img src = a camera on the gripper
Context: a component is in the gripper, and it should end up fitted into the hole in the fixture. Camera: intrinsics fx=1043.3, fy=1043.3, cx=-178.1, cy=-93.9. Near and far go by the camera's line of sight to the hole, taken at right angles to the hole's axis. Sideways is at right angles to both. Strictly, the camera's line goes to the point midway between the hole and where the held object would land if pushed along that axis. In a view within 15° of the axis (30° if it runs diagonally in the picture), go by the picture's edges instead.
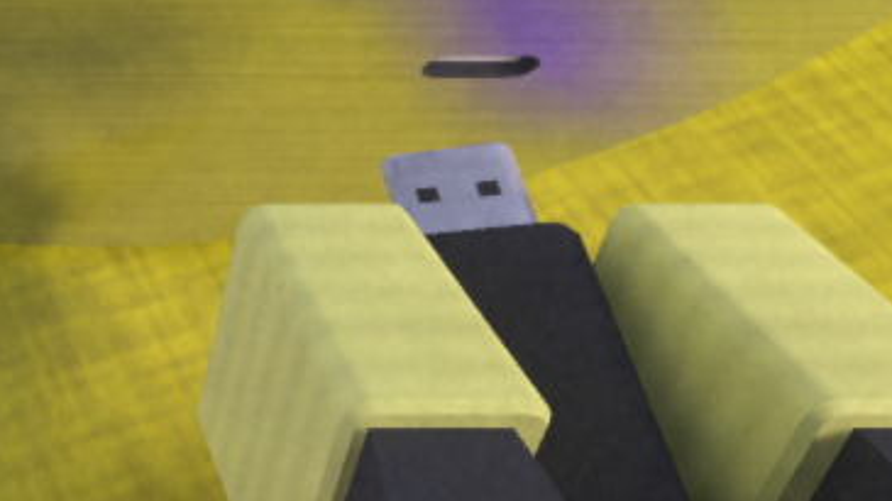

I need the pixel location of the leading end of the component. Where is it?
(443, 155)

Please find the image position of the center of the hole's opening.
(480, 67)

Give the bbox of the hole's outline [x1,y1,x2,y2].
[421, 56, 540, 77]

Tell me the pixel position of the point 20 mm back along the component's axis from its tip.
(549, 467)

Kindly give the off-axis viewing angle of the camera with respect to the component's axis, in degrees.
65°

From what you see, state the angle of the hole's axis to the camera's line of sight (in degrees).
63°

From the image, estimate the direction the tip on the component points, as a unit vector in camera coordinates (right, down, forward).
[0.07, -0.76, 0.64]

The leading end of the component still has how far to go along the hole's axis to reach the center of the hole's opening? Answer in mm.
8 mm

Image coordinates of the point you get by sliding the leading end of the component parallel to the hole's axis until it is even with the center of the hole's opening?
(401, 57)

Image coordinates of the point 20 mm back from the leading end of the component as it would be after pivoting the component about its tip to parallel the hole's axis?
(575, 467)

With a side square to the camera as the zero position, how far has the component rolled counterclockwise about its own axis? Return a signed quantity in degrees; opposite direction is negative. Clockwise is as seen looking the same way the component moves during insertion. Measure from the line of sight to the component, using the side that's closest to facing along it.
-6

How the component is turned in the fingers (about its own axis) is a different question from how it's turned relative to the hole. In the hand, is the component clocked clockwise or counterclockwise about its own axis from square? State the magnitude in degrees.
counterclockwise, 25°

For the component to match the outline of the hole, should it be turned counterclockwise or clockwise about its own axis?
clockwise

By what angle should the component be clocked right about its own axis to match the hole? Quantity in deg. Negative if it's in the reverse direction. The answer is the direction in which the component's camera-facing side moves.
25

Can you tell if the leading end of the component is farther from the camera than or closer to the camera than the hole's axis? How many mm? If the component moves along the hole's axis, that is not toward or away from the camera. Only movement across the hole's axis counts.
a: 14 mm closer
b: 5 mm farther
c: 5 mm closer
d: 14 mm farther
c

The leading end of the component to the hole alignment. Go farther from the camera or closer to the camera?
farther
